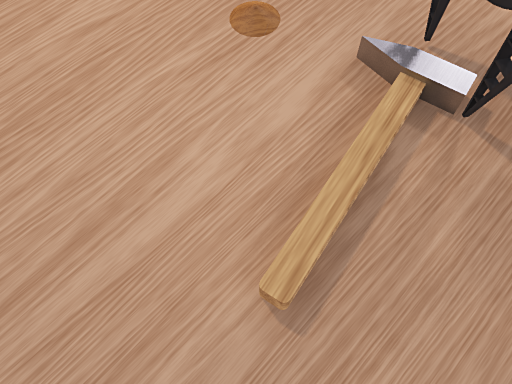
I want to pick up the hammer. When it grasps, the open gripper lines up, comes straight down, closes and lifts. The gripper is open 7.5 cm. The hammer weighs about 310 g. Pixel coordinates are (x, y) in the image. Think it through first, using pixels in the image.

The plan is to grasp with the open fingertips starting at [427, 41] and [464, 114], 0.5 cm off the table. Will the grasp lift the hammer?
Way in: clear.
The fingers overlap it by 1.7 cm from their tips.
They meet a corner or a slope.
That's too steep for friction to hold.
Answer: No.
